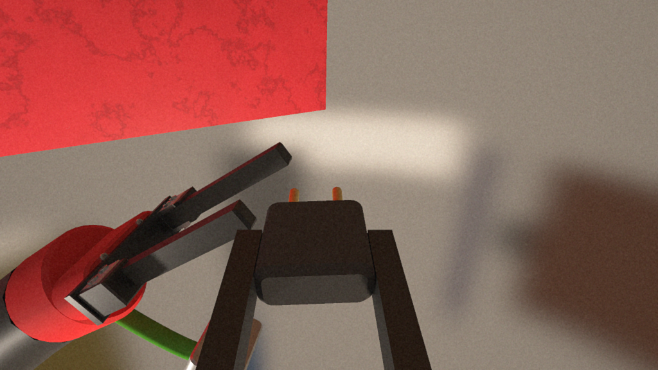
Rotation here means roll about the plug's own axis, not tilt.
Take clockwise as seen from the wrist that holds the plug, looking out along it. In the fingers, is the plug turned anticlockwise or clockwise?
anticlockwise
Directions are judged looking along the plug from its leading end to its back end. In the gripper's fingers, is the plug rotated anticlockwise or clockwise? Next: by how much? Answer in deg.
clockwise, 3 degrees
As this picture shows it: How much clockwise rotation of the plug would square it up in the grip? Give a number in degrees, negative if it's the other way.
3
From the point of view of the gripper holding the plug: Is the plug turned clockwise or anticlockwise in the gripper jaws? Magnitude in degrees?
anticlockwise, 3 degrees
